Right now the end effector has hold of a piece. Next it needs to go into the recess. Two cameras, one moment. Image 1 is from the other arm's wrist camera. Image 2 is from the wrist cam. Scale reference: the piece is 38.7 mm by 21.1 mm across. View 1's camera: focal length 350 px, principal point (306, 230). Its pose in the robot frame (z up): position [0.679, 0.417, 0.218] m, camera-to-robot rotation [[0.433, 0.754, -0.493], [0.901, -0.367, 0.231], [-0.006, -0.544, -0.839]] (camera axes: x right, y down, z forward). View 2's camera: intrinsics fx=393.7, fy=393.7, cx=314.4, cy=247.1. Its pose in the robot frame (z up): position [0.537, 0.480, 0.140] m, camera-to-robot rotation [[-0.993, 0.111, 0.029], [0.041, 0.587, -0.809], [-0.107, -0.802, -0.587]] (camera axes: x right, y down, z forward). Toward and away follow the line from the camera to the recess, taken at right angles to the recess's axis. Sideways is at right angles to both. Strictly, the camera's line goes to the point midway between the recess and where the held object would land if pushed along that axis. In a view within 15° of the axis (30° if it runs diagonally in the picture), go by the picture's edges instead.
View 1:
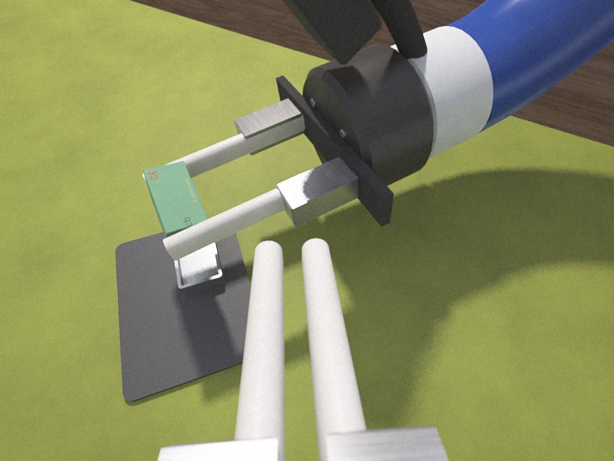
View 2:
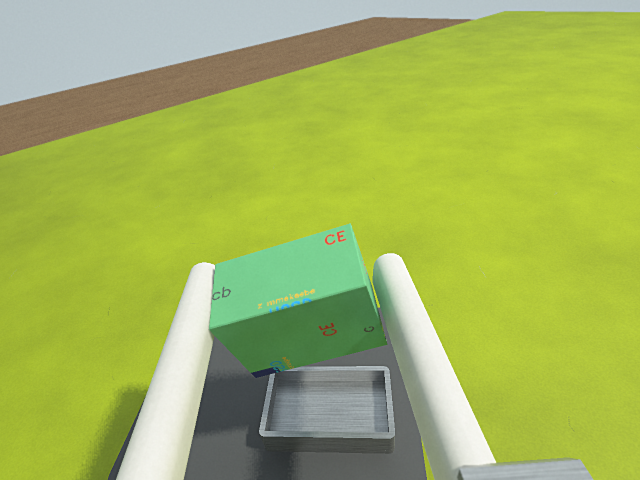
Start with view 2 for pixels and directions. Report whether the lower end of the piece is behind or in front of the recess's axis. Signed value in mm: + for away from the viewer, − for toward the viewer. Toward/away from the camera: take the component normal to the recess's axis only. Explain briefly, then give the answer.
View 2: bottom at (316, 330), recess at (327, 399)
View 1: bottom at (179, 220), recess at (195, 253)
Let g be the gap along the axis, d the offset away from view 2's camera, and s the offset to the right in view 2
s ≈ -0.2 mm
In view 2 it looks 19.4 mm out along the axis: 0.54 g + 0.84 d = 19.4
In view 1 it looks 1.4 mm across the axis (right is positive): -1.0 d + 0.07 s = 1.4
Solving: g = 38.1 mm, d = -1.4 mm
So: -1.4
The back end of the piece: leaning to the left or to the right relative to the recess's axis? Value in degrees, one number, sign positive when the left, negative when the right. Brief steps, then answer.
Bottom at (316, 330)
20 mm back along its center line: (293, 291)
If it were straight, that would be at (308, 279)
The difference has a component of 16.4 px to the left
At about 3.77 px/mm, that's 16.4 / 3.77 = 4.4 mm
Its back end leans asin(4.4 / 20) = 13° that way, so its bottom points to the right
So: 13
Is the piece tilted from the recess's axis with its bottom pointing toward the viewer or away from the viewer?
Away
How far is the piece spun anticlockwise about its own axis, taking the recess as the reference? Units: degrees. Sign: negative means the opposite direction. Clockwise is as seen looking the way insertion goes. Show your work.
Across its bottom, its midline runs from (256, 346) to (379, 313)
Matched to the recess, that would run from (256, 338) to (380, 321)
So it's rolled about 8° anticlockwise
So: 8
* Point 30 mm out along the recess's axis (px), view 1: (181, 228)
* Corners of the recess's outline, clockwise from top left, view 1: (172, 233), (207, 223), (218, 274), (181, 285)
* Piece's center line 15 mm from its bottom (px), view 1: (177, 207)
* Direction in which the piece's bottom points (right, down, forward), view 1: [-0.24, 0.43, 0.87]
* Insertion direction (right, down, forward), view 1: [0.01, 0.54, 0.84]
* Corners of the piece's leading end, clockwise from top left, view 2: (256, 317), (371, 285), (387, 345), (256, 378)
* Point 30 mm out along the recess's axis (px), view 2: (318, 343)
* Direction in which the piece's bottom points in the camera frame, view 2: [0.30, 0.65, 0.70]
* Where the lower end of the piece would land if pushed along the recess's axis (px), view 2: (327, 402)
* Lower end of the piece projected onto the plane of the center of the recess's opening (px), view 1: (197, 252)
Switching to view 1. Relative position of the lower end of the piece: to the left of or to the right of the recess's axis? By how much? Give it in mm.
Right, 1.4 mm
